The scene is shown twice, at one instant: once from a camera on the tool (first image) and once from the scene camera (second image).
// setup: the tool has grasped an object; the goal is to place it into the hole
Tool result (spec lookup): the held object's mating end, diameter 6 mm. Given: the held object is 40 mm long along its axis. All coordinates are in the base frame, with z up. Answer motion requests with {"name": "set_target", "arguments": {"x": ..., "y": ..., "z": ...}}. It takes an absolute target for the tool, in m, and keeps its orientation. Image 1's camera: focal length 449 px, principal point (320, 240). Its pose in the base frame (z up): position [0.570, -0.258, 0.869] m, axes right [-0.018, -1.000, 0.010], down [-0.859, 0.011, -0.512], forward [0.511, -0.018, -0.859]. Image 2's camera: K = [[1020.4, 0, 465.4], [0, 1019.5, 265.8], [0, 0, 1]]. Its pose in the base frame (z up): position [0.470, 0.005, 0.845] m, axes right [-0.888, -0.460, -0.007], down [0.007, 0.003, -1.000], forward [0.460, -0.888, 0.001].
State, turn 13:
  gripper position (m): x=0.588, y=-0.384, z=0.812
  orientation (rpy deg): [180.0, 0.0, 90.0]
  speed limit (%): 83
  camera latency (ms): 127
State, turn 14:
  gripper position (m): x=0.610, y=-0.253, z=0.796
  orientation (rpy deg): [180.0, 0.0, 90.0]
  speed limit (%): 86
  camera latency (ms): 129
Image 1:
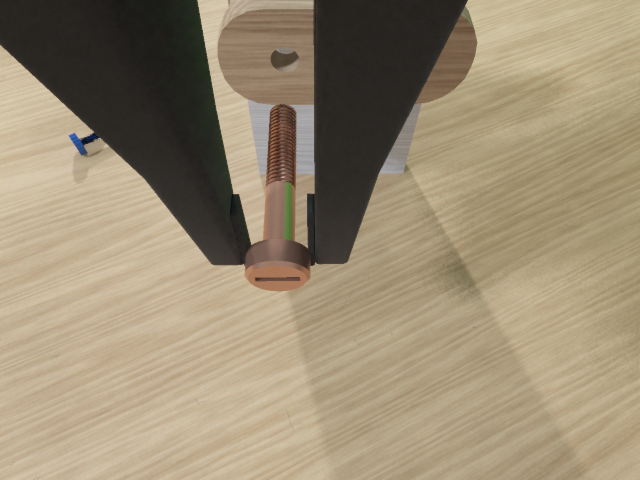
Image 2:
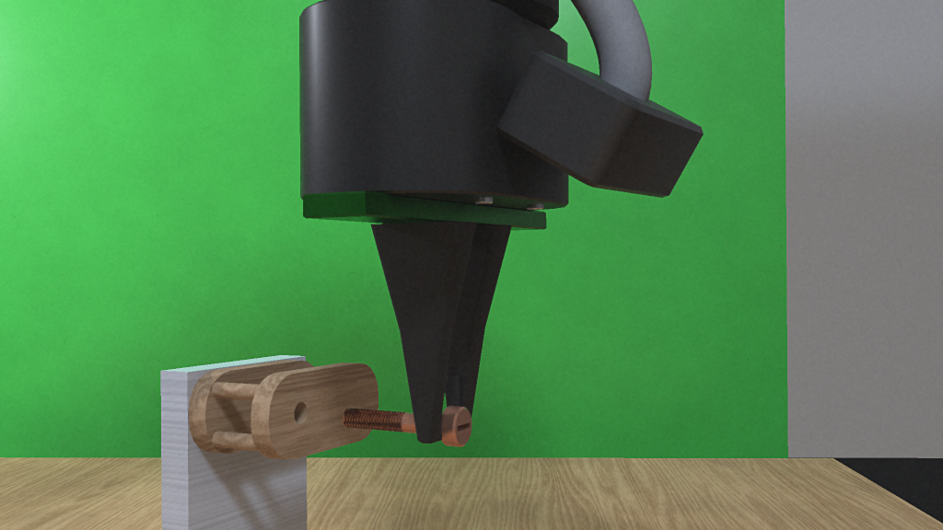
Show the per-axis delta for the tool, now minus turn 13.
x=0.022, y=0.131, z=-0.016
